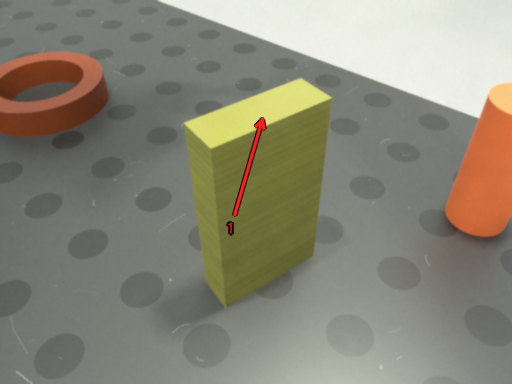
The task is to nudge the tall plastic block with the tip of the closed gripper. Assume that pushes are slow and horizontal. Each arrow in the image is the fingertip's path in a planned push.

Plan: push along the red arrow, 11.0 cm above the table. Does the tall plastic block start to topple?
Yes
